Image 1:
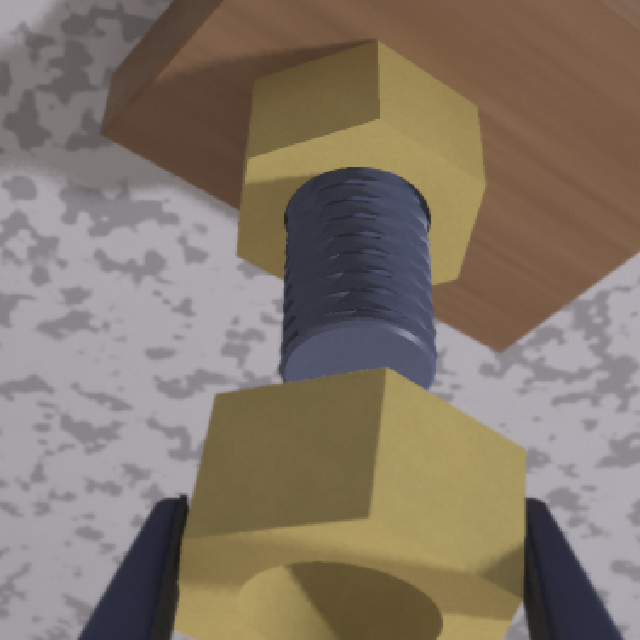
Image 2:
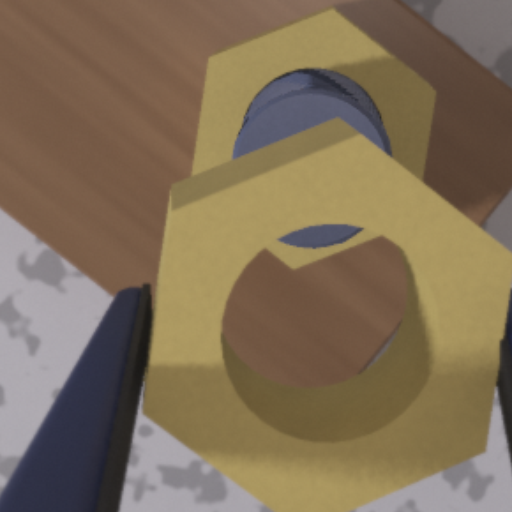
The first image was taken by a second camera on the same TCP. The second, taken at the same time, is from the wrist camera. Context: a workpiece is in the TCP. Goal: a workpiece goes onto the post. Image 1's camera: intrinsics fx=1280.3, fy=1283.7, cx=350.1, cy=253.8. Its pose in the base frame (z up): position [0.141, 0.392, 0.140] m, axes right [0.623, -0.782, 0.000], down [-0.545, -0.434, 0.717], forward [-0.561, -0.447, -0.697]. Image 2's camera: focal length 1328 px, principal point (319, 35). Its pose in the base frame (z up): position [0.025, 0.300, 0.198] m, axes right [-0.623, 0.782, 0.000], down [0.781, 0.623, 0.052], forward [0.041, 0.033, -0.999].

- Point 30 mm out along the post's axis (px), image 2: (309, 217)

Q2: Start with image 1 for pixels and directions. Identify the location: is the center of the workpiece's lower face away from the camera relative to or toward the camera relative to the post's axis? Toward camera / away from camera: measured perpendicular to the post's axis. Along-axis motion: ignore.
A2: Toward

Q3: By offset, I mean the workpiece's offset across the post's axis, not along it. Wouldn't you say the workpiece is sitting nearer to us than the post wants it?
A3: Yes
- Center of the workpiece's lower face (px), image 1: (358, 468)
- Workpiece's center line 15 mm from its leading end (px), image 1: (341, 596)

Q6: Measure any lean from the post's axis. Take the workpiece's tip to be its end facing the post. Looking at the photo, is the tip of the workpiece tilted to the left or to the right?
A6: To the right.

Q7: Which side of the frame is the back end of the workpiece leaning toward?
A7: Left

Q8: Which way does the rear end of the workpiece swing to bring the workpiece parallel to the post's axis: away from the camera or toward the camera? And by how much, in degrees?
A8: Toward, 1.1 deg
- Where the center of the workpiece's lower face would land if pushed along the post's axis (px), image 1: (357, 323)
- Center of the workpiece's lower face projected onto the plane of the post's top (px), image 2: (312, 249)
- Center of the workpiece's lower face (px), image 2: (311, 291)
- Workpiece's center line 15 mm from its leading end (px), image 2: (328, 328)
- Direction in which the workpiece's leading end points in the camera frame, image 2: [-0.11, -0.03, 0.99]
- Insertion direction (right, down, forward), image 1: [0.00, -0.72, 0.70]
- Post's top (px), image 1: (358, 375)
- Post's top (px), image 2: (311, 169)

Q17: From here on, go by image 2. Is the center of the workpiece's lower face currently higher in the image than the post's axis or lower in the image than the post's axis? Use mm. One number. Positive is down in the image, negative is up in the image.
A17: +9.7

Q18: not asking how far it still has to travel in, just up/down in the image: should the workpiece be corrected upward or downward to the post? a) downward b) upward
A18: b

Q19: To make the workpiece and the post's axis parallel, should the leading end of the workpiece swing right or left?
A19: Right

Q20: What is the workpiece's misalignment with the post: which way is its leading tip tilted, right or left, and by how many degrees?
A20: Left, 6.4 degrees

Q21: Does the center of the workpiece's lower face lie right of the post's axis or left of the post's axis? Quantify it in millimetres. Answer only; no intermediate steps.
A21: Right, 0.1 mm
